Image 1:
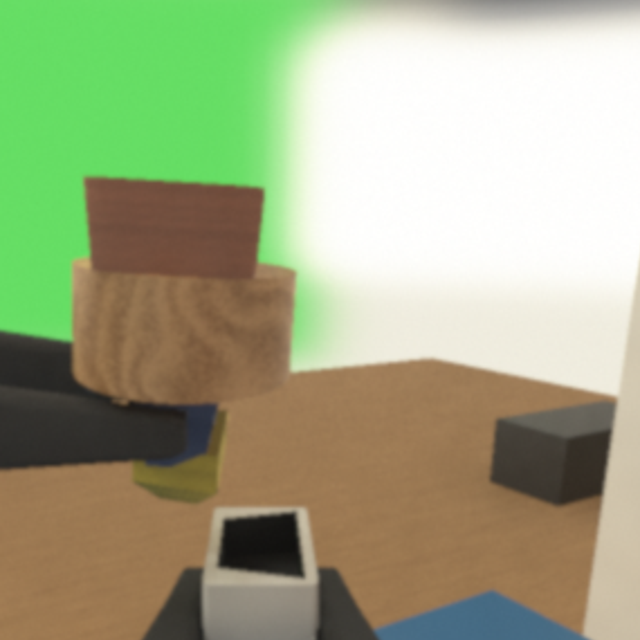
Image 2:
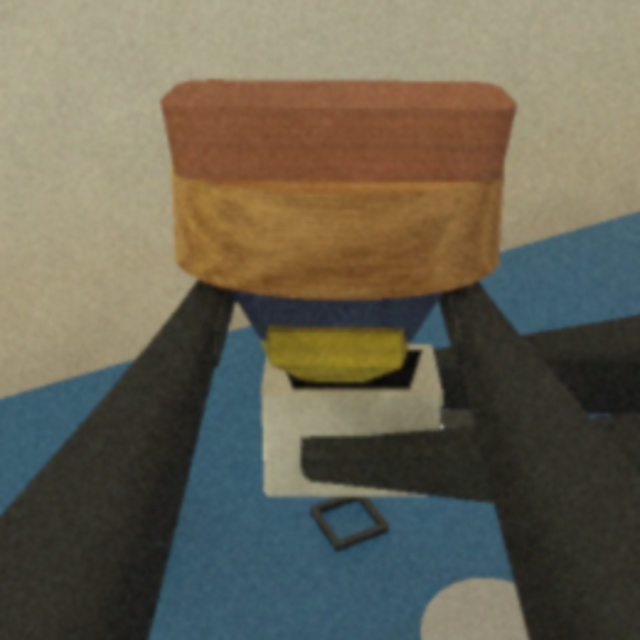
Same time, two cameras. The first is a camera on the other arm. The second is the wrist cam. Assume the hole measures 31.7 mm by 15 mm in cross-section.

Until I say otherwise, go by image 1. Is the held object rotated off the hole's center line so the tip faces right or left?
left
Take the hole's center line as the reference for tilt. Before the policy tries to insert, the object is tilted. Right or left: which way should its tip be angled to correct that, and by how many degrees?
Right, 3 degrees
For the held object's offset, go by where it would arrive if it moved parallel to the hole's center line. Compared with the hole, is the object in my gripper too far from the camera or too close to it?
It's too far from the camera.
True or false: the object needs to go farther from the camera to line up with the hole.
False
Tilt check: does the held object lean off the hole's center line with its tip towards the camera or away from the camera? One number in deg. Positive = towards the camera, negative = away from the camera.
-1
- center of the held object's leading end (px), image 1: (181,489)
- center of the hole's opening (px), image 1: (260,541)
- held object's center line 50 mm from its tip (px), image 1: (190,208)
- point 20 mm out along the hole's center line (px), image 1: (260,436)
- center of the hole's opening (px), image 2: (350,369)
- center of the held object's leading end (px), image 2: (335,371)
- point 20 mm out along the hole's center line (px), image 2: (350,282)
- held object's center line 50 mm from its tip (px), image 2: (337,110)
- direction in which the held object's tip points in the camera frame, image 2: [0.00, 0.97, 0.26]
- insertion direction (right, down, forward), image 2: [0.01, 0.95, 0.31]
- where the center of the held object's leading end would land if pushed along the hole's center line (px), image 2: (335,412)
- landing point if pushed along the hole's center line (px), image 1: (182,534)
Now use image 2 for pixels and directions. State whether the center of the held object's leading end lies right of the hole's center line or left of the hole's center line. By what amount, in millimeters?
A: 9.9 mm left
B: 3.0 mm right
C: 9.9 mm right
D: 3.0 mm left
D
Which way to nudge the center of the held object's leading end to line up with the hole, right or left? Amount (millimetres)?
right, 3.0 mm
